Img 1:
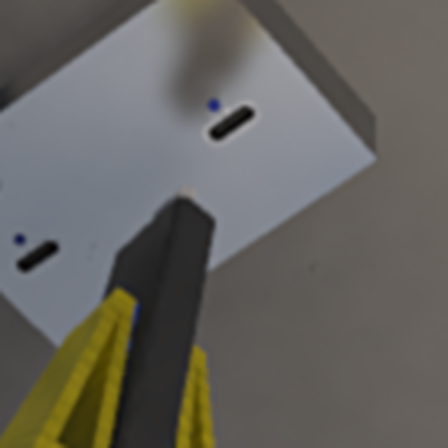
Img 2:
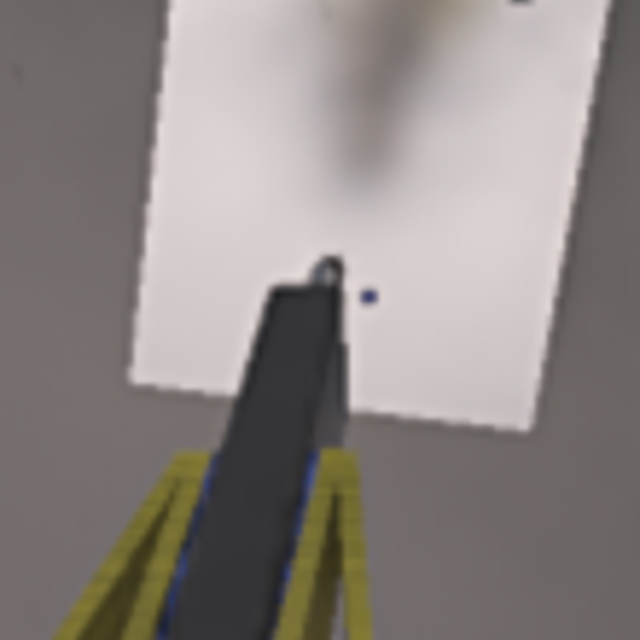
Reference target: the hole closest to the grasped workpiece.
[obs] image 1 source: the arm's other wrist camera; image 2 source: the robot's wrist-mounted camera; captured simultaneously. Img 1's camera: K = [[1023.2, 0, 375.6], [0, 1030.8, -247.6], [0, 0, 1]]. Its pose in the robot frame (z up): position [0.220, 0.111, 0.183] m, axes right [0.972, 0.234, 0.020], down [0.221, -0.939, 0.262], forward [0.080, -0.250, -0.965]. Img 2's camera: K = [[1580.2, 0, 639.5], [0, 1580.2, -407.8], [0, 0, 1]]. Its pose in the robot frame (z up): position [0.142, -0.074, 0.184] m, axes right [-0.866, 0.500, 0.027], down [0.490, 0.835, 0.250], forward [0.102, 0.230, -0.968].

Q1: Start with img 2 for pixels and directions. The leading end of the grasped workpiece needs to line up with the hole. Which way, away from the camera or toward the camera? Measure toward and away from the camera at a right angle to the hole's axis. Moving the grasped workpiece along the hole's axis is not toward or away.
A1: Away
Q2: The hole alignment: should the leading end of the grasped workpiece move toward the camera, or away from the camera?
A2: Away
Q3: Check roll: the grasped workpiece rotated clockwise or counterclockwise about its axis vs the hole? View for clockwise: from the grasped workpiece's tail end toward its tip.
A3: Counterclockwise
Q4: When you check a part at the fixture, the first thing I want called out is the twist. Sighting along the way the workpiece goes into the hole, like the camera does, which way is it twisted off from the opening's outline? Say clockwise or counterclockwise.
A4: counterclockwise
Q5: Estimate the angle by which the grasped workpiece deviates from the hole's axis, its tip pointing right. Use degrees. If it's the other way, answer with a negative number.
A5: 0
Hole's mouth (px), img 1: (231, 123)
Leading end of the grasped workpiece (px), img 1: (174, 203)
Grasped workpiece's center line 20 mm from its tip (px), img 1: (148, 309)
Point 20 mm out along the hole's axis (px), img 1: (214, 210)
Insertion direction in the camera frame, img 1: [-0.02, -0.26, 0.96]
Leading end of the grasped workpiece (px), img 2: (321, 297)
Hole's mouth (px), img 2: (328, 290)
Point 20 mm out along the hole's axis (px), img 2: (293, 435)
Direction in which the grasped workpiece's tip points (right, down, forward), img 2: [-0.03, -0.25, 0.97]
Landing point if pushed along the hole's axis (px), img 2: (341, 218)
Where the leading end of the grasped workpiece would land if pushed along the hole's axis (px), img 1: (187, 151)
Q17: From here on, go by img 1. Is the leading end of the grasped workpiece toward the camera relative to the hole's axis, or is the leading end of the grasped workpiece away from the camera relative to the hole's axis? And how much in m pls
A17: 0.0066 m away
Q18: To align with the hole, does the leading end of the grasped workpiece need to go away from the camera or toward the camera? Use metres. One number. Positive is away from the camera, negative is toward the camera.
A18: -0.0066
